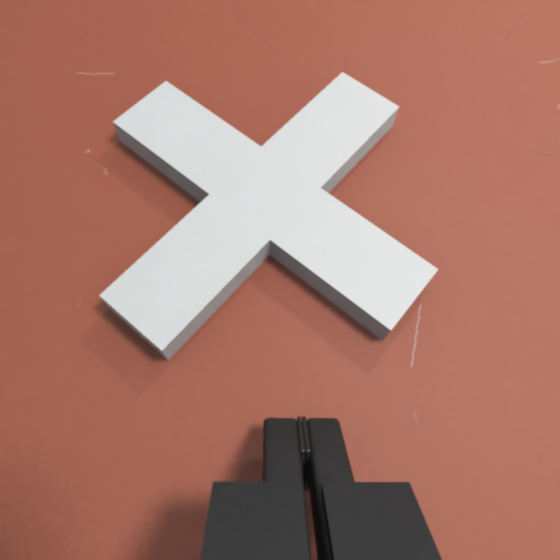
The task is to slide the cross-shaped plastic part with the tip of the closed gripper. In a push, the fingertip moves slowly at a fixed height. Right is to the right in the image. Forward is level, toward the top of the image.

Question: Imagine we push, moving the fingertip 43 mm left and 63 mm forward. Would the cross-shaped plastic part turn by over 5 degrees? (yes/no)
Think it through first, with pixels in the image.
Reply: The push goes from (300, 435) to (173, 245).
In the image, it goes mostly up.
The center of mass is at (265, 199).
The push's line passes left of the center of mass.
Pushing up, left of the center of mass, turns it clockwise.
Answer: yes

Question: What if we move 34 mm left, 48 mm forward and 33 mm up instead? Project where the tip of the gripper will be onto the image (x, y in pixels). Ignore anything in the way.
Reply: (183, 237)
